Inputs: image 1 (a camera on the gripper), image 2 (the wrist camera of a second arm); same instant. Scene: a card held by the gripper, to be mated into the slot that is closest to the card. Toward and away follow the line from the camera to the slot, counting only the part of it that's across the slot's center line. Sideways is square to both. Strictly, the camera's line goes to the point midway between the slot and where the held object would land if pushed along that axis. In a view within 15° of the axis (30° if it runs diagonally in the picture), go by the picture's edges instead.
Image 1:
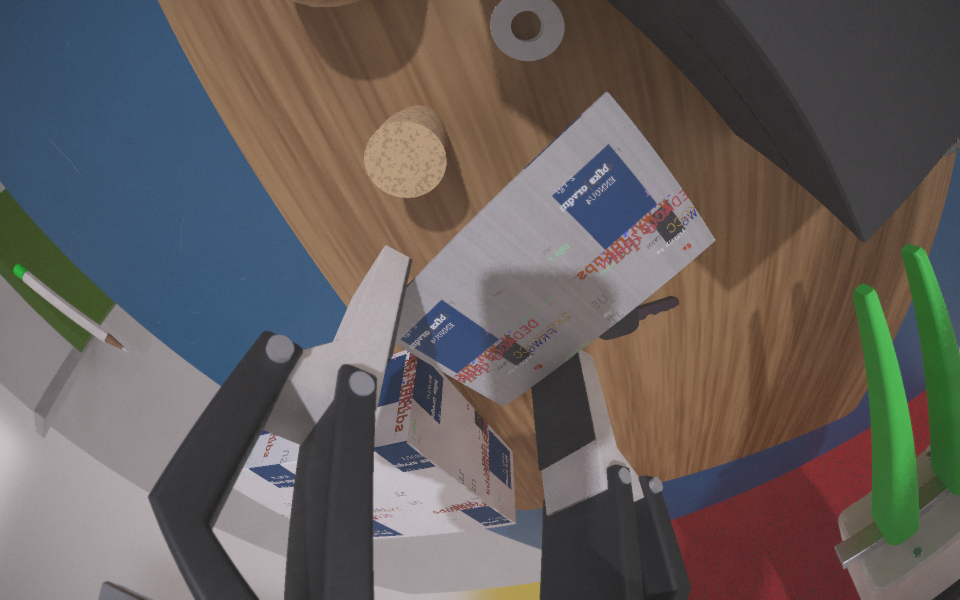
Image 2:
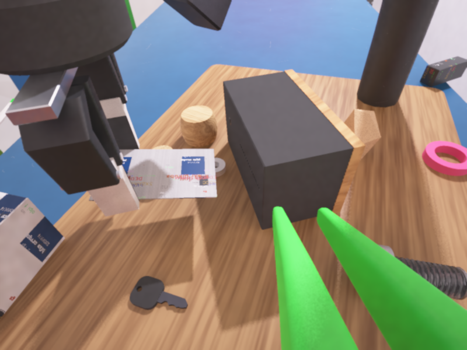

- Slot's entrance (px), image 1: (745, 103)
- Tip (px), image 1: (671, 173)
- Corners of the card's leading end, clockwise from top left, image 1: (610, 95), (611, 96), (713, 237), (712, 235)
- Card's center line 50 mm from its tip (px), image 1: (528, 297)
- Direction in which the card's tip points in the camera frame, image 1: [0.69, -0.62, -0.38]
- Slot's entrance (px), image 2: (249, 165)
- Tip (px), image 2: (215, 171)
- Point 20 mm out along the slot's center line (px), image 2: (224, 170)
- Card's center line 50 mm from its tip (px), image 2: (149, 172)
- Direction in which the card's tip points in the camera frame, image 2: [0.99, -0.02, 0.12]
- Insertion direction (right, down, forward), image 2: [0.97, -0.21, 0.14]
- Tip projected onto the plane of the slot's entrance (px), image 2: (248, 164)
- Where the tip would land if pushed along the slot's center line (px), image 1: (742, 99)

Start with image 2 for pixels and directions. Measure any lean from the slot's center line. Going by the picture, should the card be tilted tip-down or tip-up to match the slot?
tip-up

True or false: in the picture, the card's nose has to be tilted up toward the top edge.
True

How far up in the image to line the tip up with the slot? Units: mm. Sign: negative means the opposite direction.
-1.0

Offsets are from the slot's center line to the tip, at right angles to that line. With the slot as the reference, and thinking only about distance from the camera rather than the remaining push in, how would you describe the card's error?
Further from the camera than the target

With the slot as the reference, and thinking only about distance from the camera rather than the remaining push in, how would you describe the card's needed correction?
Closer to the camera

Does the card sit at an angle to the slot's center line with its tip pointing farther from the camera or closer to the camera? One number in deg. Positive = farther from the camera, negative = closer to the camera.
-1

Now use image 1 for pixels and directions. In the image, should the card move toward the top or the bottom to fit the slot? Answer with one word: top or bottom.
bottom

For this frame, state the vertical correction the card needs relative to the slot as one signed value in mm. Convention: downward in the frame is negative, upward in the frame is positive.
-1.3 mm

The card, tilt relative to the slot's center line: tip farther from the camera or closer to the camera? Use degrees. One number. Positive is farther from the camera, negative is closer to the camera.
10

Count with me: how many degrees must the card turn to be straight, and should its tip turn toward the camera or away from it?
10 degrees, toward the camera.
